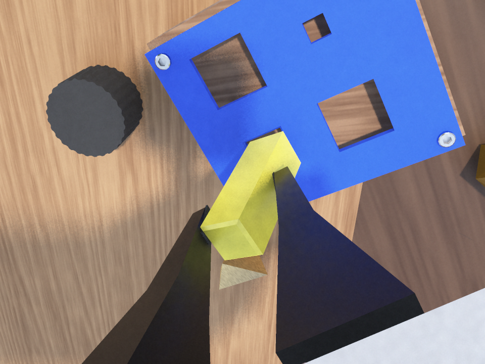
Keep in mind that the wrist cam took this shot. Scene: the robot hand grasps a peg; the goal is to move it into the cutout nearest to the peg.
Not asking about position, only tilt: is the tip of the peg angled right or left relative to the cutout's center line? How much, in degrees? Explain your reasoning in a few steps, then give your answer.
Tip at (276, 150)
50 mm back along its center line: (231, 239)
If it were straight, that would be at (260, 220)
The difference has a component of 24.6 px left
At about 3.24 px/mm, that's 24.6 / 3.24 = 7.6 mm
Its tail end leans asin(7.6 / 50) = 9° that way, so its tip points right
Final answer: 9 deg right
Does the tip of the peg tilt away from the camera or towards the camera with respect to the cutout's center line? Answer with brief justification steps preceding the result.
Tip at (276, 150)
50 mm back along its center line: (231, 239)
If it were straight, that would be at (260, 220)
The difference has a component of 28.7 px away from the camera
At about 2.64 px/mm, that's 28.7 / 2.64 = 10.9 mm
Its tail end leans asin(10.9 / 50) = 13° that way, so its tip points towards the camera
Final answer: towards
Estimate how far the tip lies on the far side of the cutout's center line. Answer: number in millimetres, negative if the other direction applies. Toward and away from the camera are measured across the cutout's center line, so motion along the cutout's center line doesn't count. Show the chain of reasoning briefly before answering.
Tip at (276, 150), cutout at (270, 152)
Gap along the axis ≈ 4.8 mm
Pushed straight in, it lands at (277, 145)
Its miss has a component of 7.8 px towards the camera
Scale that way ≈ 2.23 px/mm
Offset = 7.8 / 2.23 = 3.5 mm
Final answer: -3.5
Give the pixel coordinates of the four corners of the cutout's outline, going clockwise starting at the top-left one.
(244, 143), (279, 128), (296, 161), (262, 175)
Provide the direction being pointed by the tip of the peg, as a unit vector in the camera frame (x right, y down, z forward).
[0.33, -0.61, 0.72]
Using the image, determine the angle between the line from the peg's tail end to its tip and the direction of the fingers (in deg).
28
